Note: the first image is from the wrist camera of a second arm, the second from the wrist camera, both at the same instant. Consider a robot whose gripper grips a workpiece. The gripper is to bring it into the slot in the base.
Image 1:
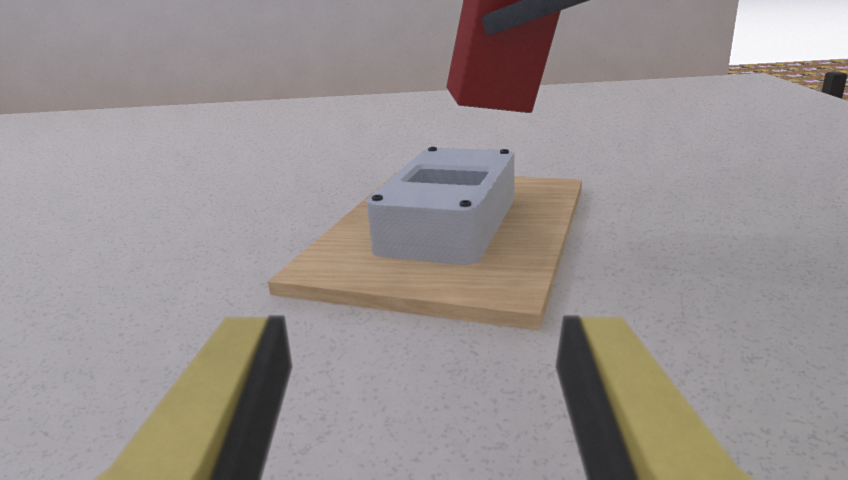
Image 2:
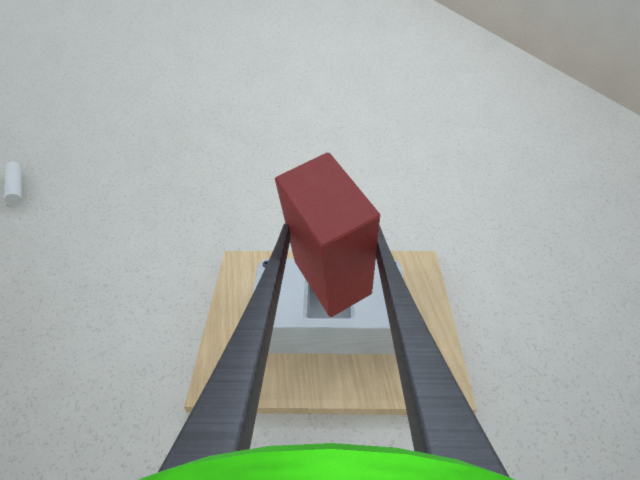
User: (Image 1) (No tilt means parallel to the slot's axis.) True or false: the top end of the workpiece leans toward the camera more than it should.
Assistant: True
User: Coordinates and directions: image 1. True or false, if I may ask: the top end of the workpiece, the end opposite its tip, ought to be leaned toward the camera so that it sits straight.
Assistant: False
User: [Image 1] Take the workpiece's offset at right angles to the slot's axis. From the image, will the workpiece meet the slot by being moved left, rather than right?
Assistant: Yes
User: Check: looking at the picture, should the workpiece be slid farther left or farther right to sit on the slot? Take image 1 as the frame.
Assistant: Farther left
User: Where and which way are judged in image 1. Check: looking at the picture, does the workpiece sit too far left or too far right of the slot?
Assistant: Too far right
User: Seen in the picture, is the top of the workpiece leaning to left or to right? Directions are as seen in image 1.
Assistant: right
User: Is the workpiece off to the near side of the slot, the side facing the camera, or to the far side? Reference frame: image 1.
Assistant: near
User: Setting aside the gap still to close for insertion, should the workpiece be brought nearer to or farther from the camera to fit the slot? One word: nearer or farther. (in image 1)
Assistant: farther
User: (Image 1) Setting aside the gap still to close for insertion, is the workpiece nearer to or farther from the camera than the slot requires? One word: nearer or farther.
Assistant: nearer
